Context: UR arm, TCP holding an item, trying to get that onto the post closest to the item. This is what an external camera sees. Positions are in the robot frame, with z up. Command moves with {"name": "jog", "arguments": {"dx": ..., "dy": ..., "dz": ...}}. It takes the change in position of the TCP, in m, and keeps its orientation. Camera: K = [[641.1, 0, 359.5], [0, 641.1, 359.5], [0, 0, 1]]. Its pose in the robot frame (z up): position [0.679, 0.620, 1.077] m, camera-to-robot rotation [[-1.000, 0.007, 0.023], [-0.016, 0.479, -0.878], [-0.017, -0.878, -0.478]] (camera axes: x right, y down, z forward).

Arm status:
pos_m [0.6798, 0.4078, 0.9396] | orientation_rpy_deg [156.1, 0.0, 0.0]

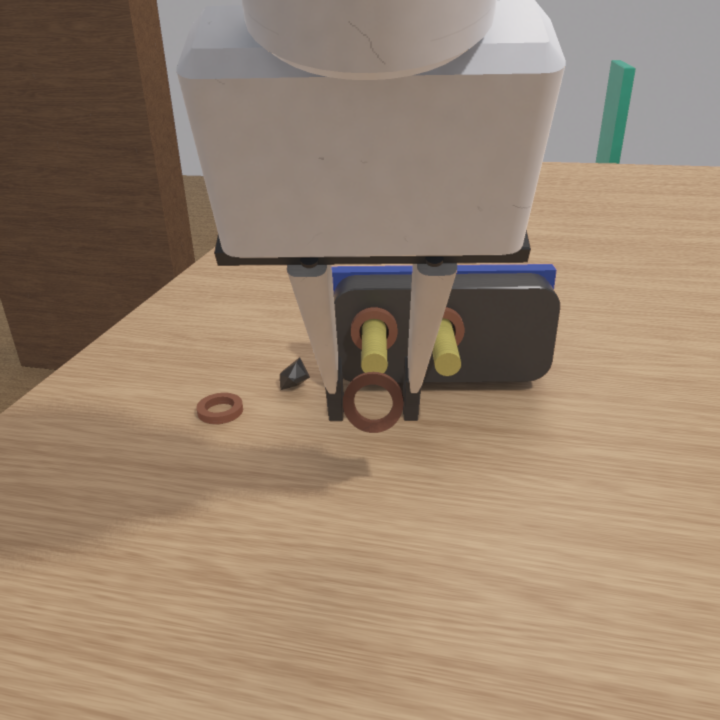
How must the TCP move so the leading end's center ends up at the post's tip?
{"name": "jog", "arguments": {"dx": -0.0004, "dy": -0.0424, "dz": -0.0075}}
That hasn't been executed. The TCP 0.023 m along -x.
{"name": "jog", "arguments": {"dx": -0.0230, "dy": 0.0000, "dz": 0.0000}}
